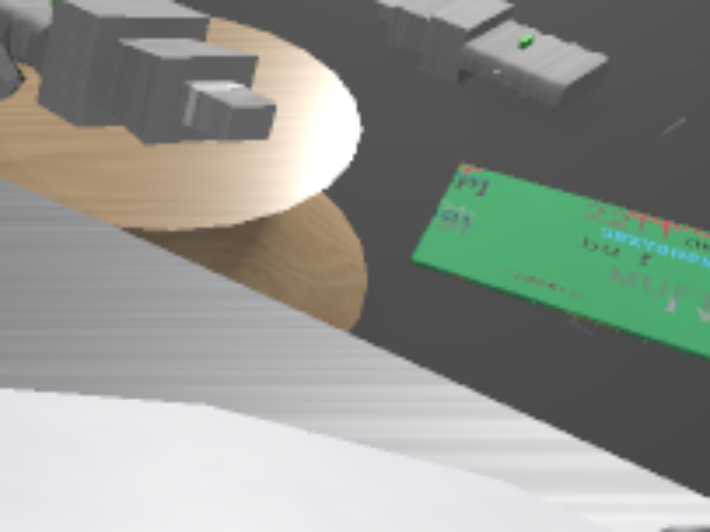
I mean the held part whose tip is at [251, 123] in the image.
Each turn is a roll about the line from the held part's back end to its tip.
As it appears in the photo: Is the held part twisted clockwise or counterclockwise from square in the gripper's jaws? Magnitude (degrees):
Clockwise, 28°
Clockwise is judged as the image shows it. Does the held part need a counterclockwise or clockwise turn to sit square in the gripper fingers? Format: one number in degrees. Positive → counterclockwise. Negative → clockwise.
28
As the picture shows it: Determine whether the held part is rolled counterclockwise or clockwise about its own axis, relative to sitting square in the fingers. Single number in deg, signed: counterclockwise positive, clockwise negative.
-28
